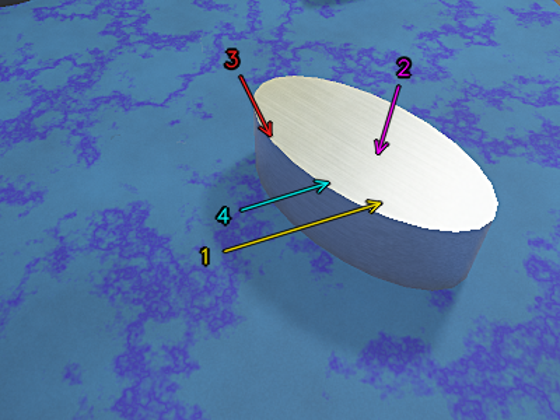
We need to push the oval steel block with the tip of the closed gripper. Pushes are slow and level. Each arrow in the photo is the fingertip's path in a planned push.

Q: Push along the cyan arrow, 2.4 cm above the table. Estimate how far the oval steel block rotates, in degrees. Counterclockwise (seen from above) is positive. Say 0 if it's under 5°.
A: 0
